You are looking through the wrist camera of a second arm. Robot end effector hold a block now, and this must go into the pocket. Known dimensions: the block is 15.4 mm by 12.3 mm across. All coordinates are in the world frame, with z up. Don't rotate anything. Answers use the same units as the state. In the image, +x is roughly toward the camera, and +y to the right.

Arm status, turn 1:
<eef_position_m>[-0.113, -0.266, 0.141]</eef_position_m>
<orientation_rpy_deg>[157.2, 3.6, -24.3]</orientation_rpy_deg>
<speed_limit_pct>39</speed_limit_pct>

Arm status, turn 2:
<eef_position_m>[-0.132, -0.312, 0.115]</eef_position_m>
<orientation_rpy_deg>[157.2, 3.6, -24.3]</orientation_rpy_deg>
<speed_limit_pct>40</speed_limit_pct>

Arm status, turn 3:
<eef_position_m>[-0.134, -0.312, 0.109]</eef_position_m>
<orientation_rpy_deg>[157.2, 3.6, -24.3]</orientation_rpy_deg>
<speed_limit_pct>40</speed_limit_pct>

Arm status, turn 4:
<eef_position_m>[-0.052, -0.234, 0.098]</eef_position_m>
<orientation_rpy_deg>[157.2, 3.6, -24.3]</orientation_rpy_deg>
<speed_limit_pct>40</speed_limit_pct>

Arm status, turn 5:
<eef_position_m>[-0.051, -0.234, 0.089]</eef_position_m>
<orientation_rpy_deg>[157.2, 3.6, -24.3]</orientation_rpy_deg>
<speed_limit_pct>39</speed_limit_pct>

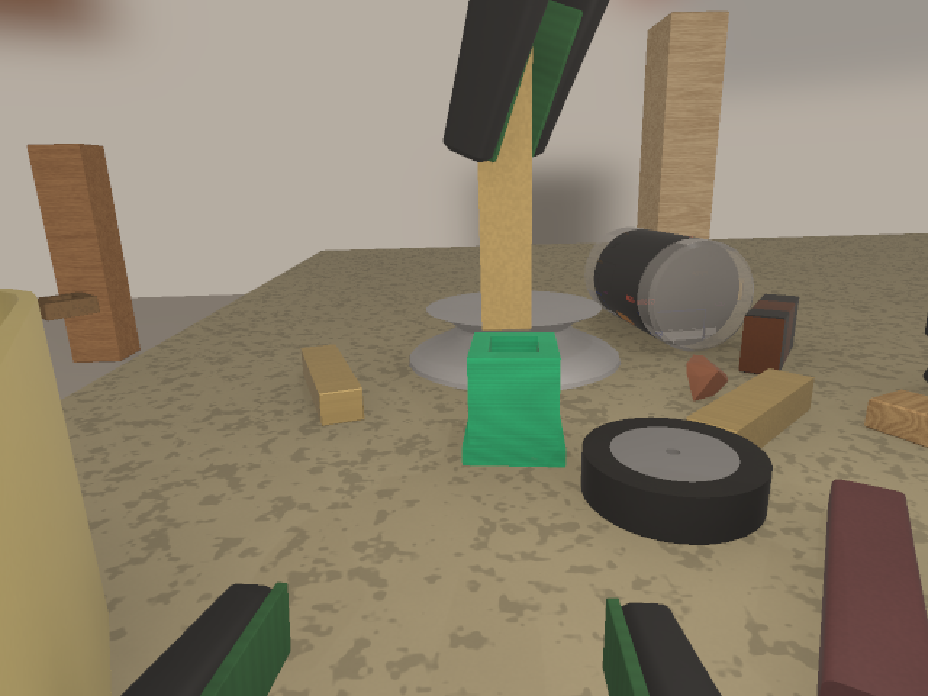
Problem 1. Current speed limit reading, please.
39%

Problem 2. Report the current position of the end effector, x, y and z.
[-0.051, -0.234, 0.089]
